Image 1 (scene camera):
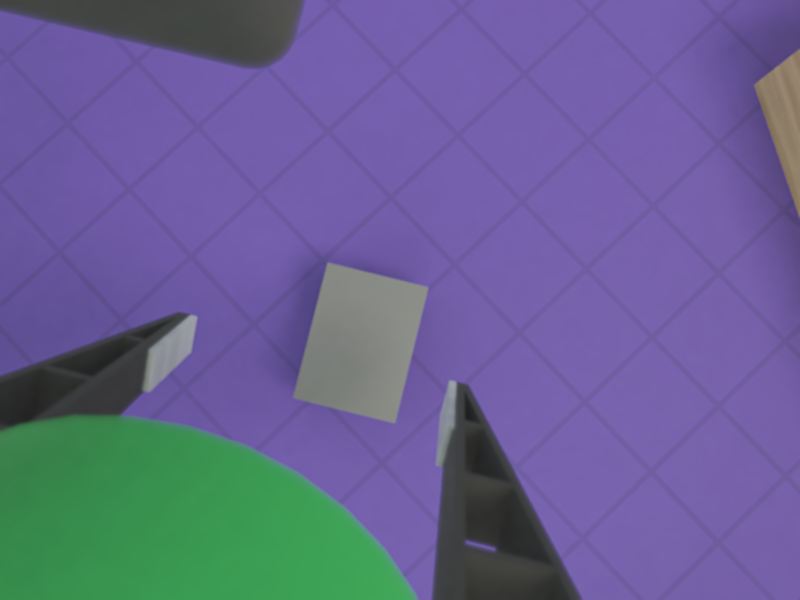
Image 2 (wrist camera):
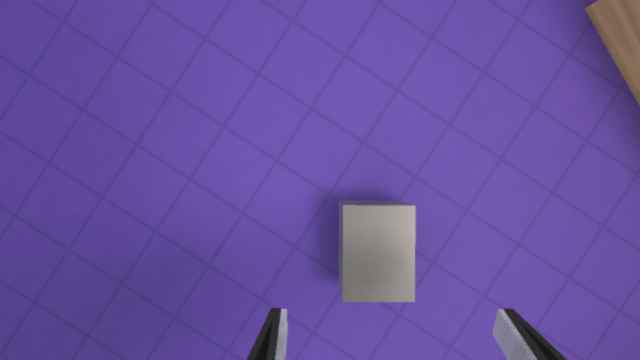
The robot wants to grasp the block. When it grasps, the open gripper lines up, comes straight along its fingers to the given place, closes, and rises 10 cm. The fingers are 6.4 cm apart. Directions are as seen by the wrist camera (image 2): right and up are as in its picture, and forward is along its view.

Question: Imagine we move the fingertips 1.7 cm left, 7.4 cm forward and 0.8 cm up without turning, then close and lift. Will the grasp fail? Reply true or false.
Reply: true

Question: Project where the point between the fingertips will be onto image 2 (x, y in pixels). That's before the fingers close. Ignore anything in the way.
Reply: (329, 250)

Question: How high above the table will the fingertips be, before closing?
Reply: 0.9 cm
